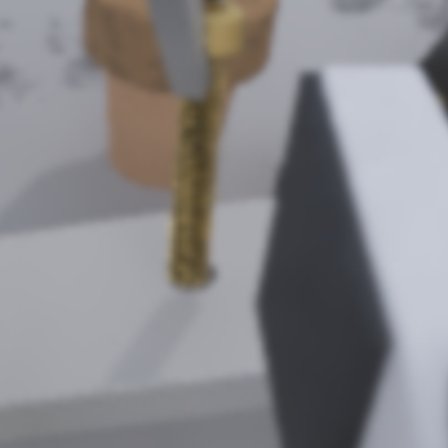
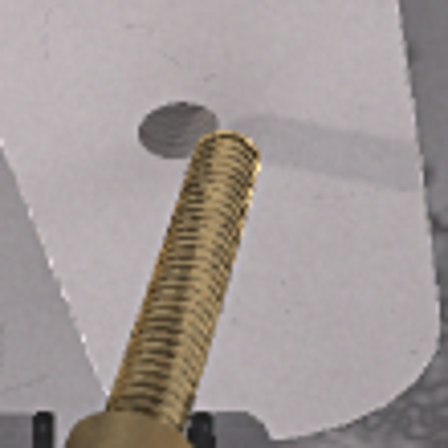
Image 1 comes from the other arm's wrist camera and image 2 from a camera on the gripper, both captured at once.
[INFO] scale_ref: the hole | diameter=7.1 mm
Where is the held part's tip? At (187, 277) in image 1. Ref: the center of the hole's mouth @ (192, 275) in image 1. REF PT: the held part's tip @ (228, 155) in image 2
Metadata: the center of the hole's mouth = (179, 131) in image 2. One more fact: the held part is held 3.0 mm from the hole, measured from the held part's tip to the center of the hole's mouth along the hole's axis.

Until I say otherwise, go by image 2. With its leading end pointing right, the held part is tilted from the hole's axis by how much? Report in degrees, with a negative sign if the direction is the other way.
+15
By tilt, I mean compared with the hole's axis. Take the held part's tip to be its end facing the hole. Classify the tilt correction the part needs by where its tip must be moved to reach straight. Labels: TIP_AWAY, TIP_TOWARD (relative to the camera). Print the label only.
TIP_TOWARD
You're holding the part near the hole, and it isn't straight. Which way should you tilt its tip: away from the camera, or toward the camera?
toward
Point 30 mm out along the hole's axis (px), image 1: (166, 102)
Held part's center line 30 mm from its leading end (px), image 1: (202, 73)
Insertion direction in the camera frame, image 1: [0.19, 0.81, 0.55]
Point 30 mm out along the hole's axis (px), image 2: (202, 427)
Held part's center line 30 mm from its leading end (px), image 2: (146, 414)
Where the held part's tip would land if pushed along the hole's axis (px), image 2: (225, 129)
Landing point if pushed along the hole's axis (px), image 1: (189, 293)
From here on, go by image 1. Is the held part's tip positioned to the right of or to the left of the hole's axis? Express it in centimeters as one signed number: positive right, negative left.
-0.08
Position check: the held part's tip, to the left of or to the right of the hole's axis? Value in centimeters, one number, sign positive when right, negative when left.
-0.08
